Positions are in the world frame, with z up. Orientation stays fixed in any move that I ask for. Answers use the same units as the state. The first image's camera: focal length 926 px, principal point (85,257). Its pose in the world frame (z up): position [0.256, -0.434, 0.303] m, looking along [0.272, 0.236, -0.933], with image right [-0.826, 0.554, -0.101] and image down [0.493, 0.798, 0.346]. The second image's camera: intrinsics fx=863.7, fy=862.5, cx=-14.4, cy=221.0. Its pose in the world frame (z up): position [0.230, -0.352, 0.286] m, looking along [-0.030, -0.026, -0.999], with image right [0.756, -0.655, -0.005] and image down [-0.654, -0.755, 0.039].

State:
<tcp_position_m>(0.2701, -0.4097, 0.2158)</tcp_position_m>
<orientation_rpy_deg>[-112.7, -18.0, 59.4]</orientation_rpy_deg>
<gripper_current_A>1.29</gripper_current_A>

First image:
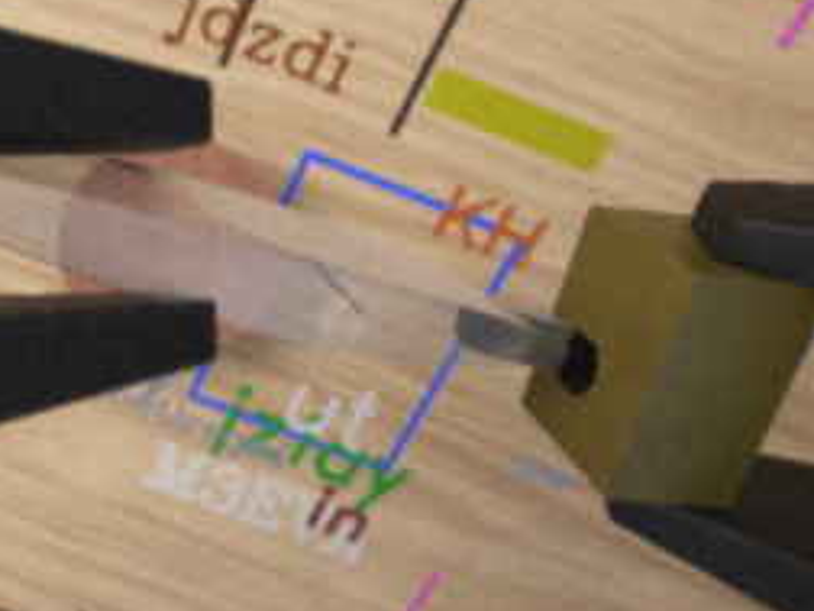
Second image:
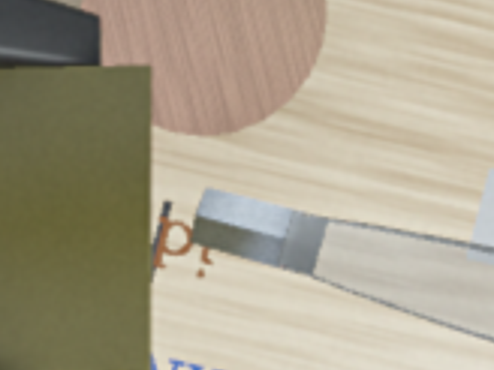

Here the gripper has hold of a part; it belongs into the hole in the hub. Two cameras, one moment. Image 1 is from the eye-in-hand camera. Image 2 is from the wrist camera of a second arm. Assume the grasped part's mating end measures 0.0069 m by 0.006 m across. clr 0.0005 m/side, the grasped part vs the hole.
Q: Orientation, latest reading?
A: [-112.7, -18.0, 59.4]
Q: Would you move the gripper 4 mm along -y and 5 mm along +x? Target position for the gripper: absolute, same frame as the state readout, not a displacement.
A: (0.2751, -0.4137, 0.2158)
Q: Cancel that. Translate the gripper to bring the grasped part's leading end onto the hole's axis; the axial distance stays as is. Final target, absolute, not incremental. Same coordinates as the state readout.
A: (0.2721, -0.4076, 0.2150)
